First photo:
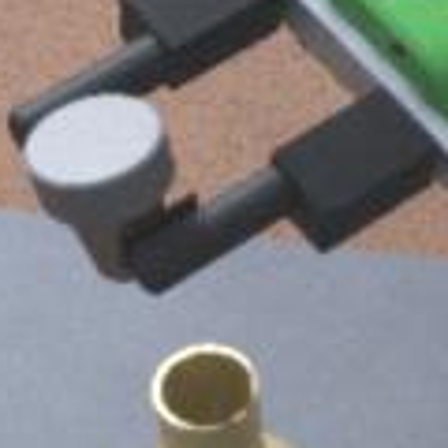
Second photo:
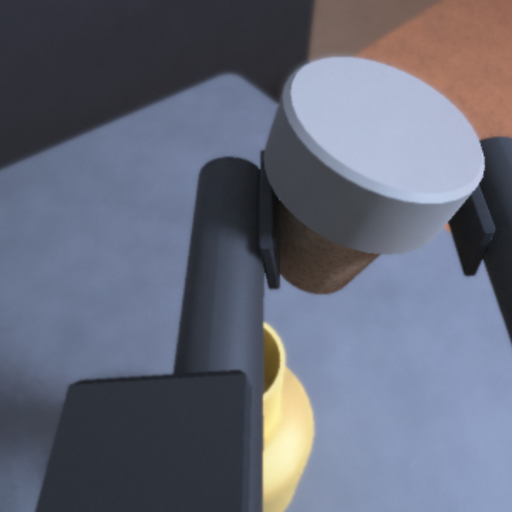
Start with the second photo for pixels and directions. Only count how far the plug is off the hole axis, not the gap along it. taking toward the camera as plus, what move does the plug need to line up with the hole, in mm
+7 mm
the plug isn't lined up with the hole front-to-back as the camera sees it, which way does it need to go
forward, toward the camera
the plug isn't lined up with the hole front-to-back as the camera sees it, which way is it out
back, away from the camera
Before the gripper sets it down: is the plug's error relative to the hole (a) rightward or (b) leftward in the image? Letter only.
a
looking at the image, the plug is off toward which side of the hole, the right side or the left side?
the right side
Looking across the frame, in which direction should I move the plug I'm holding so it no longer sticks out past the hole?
To the left.
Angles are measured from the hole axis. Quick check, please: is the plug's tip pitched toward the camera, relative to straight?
Yes
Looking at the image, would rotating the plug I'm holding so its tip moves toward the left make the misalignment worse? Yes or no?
Yes
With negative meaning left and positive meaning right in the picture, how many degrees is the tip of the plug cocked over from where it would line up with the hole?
-12°
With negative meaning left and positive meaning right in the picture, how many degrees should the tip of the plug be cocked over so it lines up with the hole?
12°
